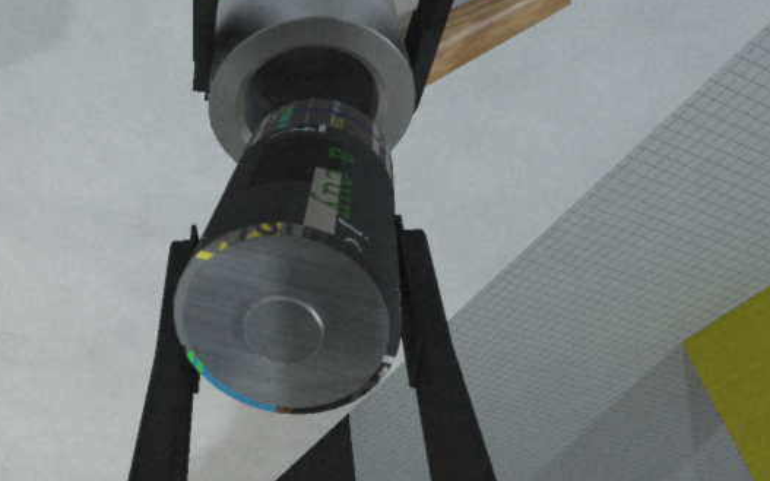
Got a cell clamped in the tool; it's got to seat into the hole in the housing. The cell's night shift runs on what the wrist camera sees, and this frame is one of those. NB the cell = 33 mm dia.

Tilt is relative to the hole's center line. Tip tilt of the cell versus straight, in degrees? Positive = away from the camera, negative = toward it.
+21°

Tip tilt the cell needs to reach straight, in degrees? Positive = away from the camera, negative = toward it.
-21°

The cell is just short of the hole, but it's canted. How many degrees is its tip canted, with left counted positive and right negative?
-6°

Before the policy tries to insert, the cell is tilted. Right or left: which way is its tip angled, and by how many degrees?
Right, 6 degrees

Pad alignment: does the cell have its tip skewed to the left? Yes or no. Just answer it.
No

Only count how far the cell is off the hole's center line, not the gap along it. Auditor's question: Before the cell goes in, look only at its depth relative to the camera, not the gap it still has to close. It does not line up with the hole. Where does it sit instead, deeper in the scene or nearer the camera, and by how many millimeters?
Nearer the camera, 2.3 mm

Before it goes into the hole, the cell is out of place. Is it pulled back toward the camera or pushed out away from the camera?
Pulled back

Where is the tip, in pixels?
(316,171)

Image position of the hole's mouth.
(310,111)

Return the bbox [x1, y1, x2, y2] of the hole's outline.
[242, 51, 379, 163]

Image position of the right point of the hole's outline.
(379,104)

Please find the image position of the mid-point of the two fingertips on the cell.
(296,246)

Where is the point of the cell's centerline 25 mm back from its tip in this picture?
(306,219)

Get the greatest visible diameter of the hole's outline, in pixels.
138

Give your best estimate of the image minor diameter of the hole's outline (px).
110

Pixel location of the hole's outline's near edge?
(305,51)

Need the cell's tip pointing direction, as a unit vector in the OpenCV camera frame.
[0.18, -0.46, 0.87]

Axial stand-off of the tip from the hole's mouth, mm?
24.7 mm

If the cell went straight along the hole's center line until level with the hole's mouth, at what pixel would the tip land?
(311,103)

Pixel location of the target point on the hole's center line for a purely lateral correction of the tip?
(316,178)

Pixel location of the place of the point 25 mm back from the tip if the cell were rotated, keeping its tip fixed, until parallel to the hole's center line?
(323,256)

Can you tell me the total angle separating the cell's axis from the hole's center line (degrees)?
22
